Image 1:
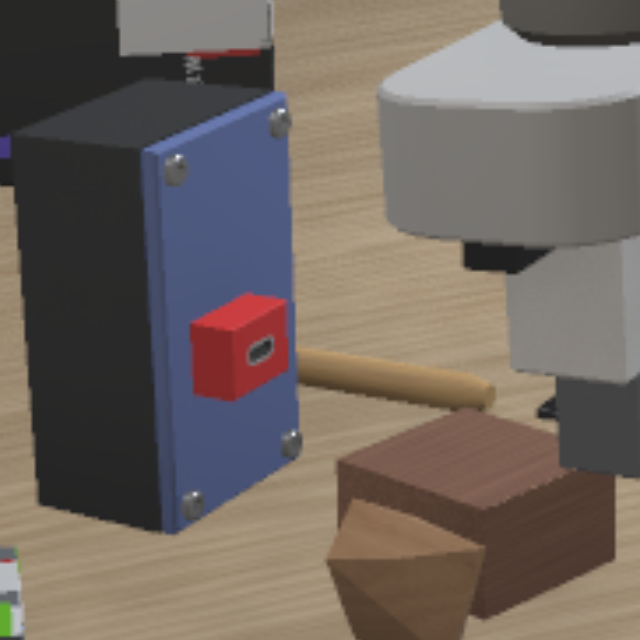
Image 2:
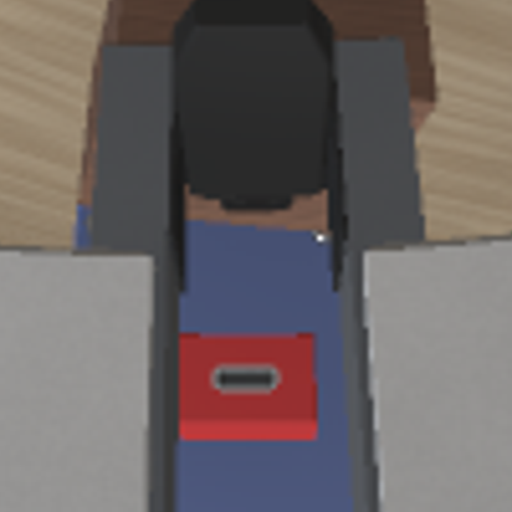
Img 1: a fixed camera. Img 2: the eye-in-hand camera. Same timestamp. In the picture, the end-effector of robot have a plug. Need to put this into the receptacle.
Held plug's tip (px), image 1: [544, 407]
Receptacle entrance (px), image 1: [260, 350]
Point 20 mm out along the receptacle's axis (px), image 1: [341, 364]
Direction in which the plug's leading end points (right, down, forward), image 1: [-0.73, -0.12, 0.67]
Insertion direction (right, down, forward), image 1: [-0.74, -0.16, 0.66]
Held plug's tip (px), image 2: [257, 202]
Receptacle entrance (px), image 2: [245, 378]
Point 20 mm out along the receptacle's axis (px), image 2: [243, 340]
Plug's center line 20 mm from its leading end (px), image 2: [255, 123]
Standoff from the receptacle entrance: 67.2 mm
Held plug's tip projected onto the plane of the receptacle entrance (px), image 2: [259, 375]
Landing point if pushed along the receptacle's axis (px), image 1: [255, 356]

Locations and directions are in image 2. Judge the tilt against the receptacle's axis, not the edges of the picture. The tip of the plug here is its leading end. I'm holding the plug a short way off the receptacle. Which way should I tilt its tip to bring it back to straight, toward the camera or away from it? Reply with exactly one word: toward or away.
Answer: toward

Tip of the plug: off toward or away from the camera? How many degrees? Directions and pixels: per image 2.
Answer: Away, 3°

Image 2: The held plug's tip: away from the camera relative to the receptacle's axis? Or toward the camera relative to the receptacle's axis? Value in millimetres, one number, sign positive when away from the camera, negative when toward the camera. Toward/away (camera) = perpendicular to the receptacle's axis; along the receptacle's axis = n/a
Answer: 0.4

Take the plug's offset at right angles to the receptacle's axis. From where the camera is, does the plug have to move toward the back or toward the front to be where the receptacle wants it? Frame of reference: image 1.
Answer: back

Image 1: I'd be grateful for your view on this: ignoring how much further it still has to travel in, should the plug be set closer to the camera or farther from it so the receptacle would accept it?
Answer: farther

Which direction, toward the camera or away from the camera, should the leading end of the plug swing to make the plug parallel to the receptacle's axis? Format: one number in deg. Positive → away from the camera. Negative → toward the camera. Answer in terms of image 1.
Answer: -1

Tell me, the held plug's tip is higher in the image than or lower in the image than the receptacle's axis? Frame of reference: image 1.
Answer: Lower
